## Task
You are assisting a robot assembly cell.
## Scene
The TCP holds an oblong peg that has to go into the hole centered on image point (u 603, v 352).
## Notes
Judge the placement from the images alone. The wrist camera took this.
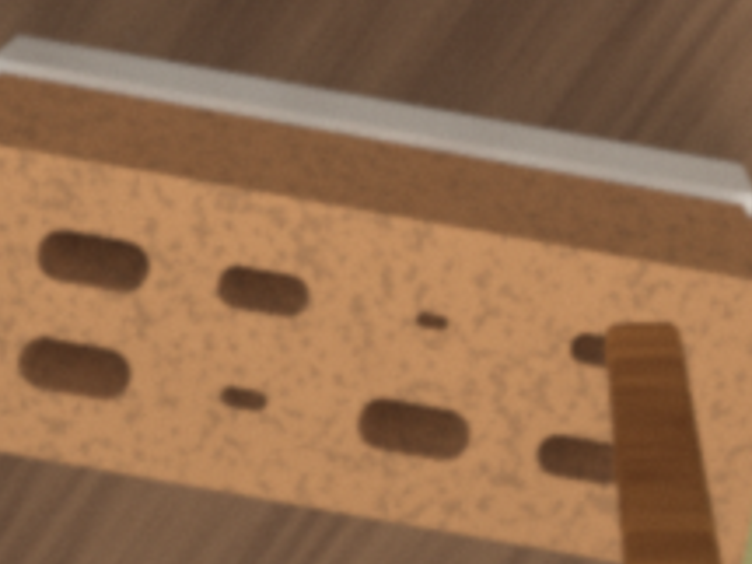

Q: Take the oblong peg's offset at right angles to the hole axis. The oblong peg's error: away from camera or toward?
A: Toward the camera.

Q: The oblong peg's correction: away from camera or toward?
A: Away from the camera.

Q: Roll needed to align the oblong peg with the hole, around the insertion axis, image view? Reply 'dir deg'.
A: cw 14

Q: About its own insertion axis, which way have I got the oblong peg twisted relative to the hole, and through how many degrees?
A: Counterclockwise, through 14 degrees.

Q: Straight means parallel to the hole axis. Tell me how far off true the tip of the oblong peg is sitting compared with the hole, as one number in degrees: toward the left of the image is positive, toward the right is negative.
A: -6°

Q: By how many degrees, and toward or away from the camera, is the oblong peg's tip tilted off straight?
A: 9 degrees, toward the camera.

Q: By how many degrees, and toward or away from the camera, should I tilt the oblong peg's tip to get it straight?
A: 9 degrees, away from the camera.

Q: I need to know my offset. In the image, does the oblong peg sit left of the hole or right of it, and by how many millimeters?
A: Right of it, 5 mm

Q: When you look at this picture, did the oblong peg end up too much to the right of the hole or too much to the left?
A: right

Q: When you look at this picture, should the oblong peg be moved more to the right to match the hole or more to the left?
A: left
